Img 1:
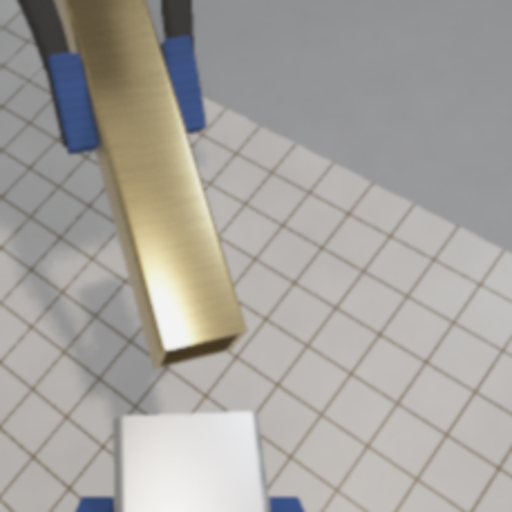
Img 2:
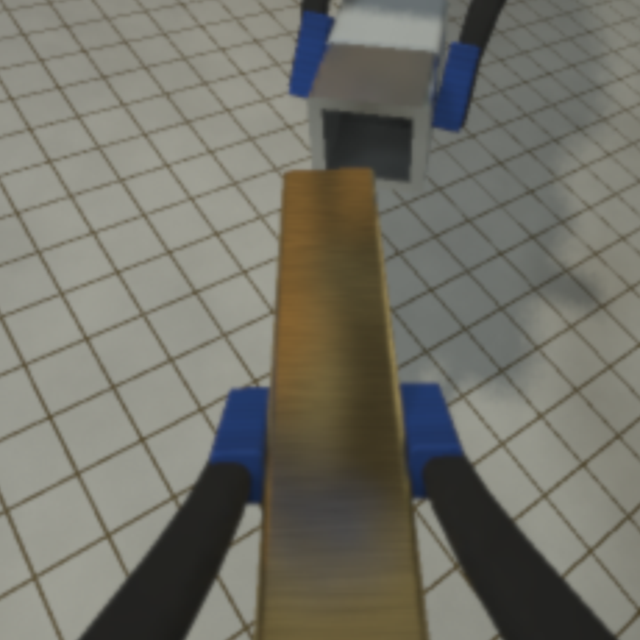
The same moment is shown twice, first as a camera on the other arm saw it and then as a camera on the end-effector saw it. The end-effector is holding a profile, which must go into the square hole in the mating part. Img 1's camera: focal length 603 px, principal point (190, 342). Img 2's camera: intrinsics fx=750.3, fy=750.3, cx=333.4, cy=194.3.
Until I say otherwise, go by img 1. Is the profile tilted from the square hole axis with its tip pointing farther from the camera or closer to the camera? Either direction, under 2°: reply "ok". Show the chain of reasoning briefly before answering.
Tip at (198, 350)
50 mm back along its center line: (143, 158)
If it were straight, that would be at (184, 181)
The difference has a component of 33.9 px closer to the camera
At about 2.76 px/mm, that's 33.9 / 2.76 = 12.3 mm
Its rear end leans asin(12.3 / 50) = 14° that way, so its tip points farther from the camera
=> farther
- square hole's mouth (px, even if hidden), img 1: (181, 437)
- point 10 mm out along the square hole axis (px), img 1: (178, 393)
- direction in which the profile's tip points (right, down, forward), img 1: [0.27, 0.94, -0.20]
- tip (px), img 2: (329, 206)
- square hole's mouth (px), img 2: (367, 147)
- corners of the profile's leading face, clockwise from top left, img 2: (282, 170), (374, 168), (373, 240), (287, 243)
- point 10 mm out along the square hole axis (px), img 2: (359, 176)
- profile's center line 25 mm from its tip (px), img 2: (331, 280)
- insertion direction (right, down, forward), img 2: [0.20, -0.73, 0.66]
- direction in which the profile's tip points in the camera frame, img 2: [-0.02, -0.57, 0.82]
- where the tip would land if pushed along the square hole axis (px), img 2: (346, 144)
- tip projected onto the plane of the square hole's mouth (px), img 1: (205, 436)
